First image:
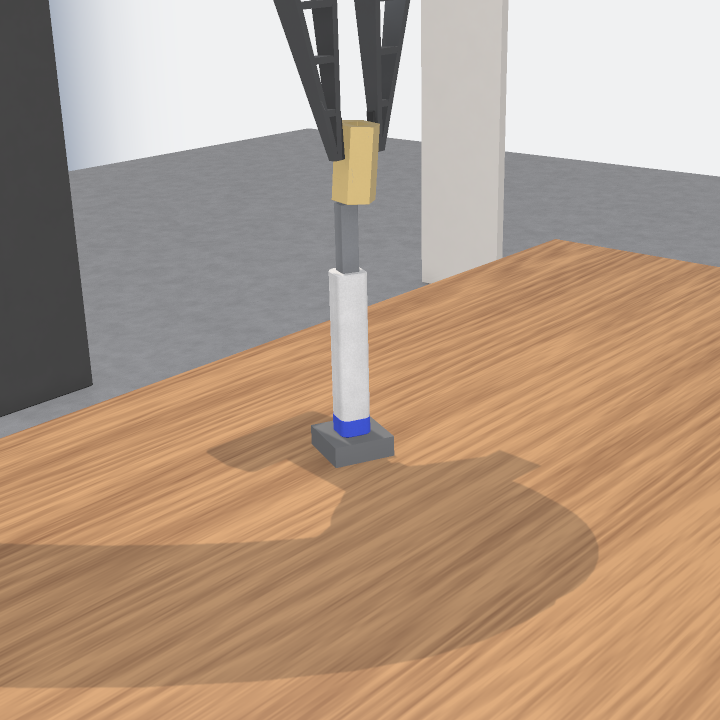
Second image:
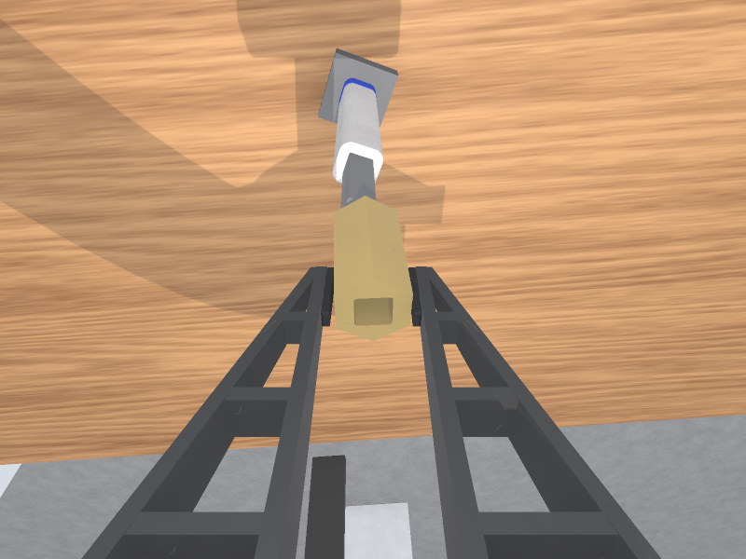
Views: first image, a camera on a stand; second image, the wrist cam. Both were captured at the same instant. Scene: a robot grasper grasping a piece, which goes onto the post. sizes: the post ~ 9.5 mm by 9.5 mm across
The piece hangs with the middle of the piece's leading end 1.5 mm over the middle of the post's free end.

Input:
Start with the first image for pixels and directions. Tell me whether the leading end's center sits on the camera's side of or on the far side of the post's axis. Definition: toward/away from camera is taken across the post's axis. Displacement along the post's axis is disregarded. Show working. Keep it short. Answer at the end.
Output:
The first image: leading end at [353, 200], post at [345, 202]
The second image: leading end at [365, 225], post at [358, 214]
Let g be the gap along the axis, d the offset away from the first image's camera, and s the offset to the right in the first image
s ≈ 4.0 mm
In the first image it looks 1.2 mm out along the axis: 0.98 g + 0.21 d = 1.2
In the second image it looks 3.7 mm out along the axis: 0.5 g - 0.64 d + 0.58 s = 3.7
Solving: g = 1.4 mm, d = -1.0 mm
Answer: camera's side
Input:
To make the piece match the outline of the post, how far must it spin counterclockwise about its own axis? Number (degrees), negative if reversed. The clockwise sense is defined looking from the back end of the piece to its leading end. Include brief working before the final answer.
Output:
Across its leading end, its midline runs from [339, 202] to [367, 197]
Matched to the post, that would run from [335, 201] to [371, 199]
So it's rolled about 19° counterclockwise
Answer: -19
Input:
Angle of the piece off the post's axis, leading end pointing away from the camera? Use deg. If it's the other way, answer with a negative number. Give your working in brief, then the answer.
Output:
If it were straight, the piece would be seen about 78° from end-on
It's seen about 77° from end-on
Its back end leans 78 - 77 = 1° towards the camera, so its leading end points away from the camera
Answer: 1
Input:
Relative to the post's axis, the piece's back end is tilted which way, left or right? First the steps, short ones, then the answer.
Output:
Leading end at [353, 200]
30 mm back along its center line: [356, 140]
If it were straight, that would be at [352, 140]
The difference has a component of 4.4 px right
At about 2.03 px/mm, that's 4.4 / 2.03 = 2.2 mm
Its back end leans asin(2.2 / 30) = 4° that way, so its leading end points left
Answer: right
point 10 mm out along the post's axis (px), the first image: [345, 183]
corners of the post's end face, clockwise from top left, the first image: [333, 202], [350, 200], [358, 203], [340, 205]
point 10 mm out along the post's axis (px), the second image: [358, 230]
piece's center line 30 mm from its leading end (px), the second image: [371, 290]
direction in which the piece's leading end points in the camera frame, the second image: [-0.06, -0.66, 0.75]
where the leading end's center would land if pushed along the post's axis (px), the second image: [365, 223]
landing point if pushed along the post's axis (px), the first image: [353, 203]
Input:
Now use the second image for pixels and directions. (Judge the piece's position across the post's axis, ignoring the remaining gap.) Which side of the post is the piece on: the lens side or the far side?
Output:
the far side
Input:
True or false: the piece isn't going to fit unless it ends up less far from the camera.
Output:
True
